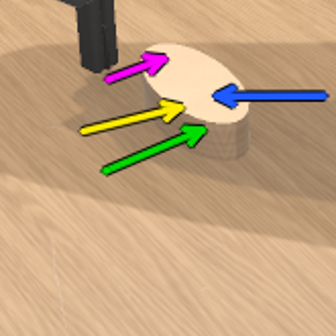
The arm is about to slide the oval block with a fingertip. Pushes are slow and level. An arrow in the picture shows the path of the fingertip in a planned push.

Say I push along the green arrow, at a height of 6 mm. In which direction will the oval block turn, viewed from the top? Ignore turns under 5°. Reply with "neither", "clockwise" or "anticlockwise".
anticlockwise
